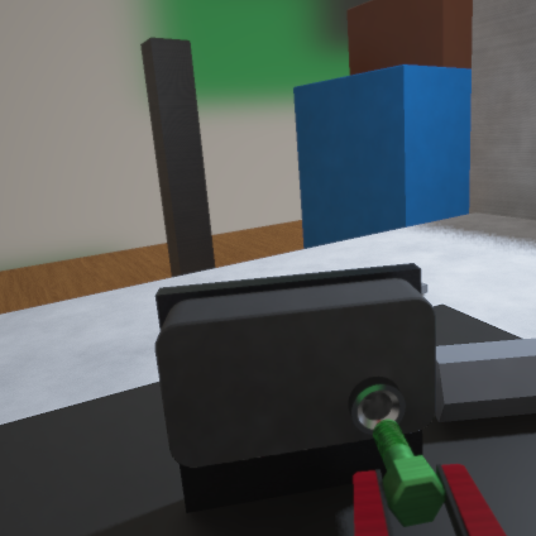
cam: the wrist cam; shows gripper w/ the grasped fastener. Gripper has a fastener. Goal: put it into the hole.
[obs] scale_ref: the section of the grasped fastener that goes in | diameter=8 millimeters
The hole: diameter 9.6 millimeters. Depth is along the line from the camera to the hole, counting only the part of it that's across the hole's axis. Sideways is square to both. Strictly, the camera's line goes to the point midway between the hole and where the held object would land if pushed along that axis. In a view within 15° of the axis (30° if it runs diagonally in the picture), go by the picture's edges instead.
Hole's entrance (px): x=378, y=409
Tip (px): x=385, y=430
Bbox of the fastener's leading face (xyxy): [372, 418, 398, 442]
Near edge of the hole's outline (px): x=373, y=397
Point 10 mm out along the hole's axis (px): x=388, y=429

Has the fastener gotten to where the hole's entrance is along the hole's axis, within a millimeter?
No
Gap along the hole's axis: 10.0 mm
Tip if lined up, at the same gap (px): x=388, y=429
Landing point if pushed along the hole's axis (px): x=376, y=411
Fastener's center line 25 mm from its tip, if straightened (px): x=415, y=495

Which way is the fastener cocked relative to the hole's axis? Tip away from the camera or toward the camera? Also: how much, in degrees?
0°

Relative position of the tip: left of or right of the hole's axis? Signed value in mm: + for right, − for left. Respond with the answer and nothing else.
-0.7
